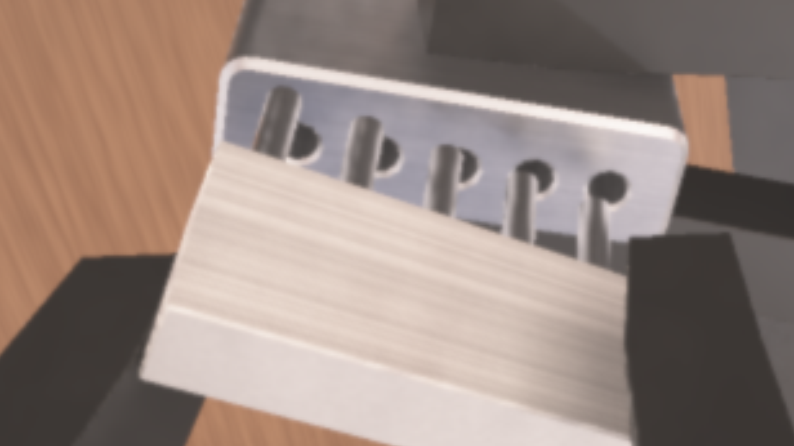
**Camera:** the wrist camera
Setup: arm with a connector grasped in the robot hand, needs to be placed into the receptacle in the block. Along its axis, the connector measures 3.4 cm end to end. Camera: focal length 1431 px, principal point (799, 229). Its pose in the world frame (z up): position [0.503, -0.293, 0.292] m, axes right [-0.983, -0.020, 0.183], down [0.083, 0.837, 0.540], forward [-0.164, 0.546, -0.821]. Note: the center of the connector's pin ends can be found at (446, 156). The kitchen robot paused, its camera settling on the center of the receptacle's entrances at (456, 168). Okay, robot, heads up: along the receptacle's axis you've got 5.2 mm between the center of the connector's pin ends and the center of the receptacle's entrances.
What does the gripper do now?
Tilt the connector's rear end 4° right and 8° towards the camera, pivoting on its leading end. Twist it 12° counterclockwise, as seen from its rear end. Move the connector 1.1 mm right and 4.5 mm away from the camera. Then slide it straight in.
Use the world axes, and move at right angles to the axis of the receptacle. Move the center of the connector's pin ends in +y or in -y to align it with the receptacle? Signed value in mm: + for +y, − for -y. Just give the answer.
4.6
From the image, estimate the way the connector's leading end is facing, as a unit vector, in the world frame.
[-0.09, -0.16, -0.98]
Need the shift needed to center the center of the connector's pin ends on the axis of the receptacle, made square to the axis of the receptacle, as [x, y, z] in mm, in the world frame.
[-0.4, 4.6, -0.1]
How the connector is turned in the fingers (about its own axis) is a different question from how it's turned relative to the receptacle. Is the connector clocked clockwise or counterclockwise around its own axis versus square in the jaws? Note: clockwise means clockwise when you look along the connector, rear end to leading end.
clockwise
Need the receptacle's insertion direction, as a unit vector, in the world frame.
[0.00, -0.02, -1.00]
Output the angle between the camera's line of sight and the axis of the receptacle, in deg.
32
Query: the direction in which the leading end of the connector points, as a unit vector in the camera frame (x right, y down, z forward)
[-0.09, -0.67, 0.74]
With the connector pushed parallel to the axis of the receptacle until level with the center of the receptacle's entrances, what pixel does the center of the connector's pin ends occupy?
(447, 129)
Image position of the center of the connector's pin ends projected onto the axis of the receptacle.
(456, 195)
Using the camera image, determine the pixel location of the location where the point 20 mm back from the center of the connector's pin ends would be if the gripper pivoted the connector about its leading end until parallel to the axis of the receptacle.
(441, 274)
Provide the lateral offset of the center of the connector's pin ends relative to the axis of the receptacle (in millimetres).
4.7
